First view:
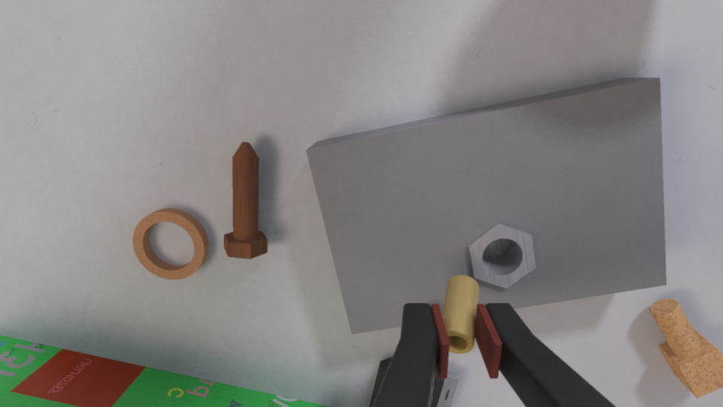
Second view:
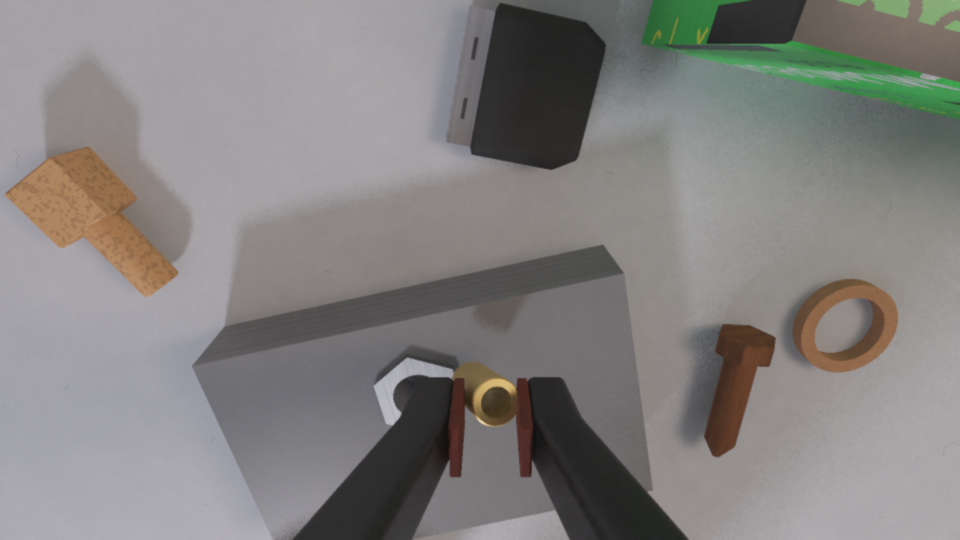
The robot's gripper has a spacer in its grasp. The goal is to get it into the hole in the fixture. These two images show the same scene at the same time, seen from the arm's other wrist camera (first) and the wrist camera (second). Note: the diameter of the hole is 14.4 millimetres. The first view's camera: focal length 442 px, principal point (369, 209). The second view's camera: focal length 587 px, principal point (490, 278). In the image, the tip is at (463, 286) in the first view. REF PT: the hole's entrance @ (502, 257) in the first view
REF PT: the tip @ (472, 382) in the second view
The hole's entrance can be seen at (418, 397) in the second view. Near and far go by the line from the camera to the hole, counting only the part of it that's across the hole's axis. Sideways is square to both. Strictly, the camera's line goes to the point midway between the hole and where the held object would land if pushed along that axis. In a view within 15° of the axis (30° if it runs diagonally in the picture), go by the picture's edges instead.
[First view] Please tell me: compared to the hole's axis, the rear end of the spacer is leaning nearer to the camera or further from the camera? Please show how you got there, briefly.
Tip at (463, 286)
20 mm back along its center line: (457, 331)
If it were straight, that would be at (472, 315)
The difference has a component of 12.6 px further from the camera
At about 2.85 px/mm, that's 12.6 / 2.85 = 4.4 mm
Its rear end leans asin(4.4 / 20) = 13° that way, so its tip points nearer to the camera
So: further

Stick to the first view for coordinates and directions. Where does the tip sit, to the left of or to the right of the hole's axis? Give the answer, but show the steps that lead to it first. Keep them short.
Tip at (463, 286), hole at (502, 257)
Gap along the axis ≈ 7.1 mm
Pushed straight in, it lands at (460, 278)
Its miss has a component of 47.2 px to the left
Scale that way ≈ 2.78 px/mm
Offset = 47.2 / 2.78 = 17.0 mm
So: left

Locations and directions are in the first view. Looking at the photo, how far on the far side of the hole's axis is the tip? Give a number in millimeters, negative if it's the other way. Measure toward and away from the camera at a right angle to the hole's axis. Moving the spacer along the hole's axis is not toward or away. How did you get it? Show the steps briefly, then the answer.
The first view: tip at (463, 286), hole at (502, 257)
The second view: tip at (472, 382), hole at (418, 397)
Let g be the gap along the axis, d the offset away from the first view's camera, and s the offset to the right in the first view
s ≈ -17.0 mm
In the first view it looks 2.4 mm out along the axis: 0.44 g + 0.89 d + 0.1 s = 2.4
In the second view it looks -4.9 mm out along the axis: 0.55 g - 0.69 d + 0.47 s = -4.9
Solving: g = 7.0 mm, d = 1.1 mm
So: 1.1

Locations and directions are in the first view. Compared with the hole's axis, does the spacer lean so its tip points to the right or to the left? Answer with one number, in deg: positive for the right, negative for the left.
20
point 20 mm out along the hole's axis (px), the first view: (517, 281)
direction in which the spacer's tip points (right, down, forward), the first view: [0.25, -0.59, 0.77]
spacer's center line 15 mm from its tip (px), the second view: (486, 393)
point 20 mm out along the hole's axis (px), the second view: (414, 442)
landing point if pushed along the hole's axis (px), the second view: (471, 368)
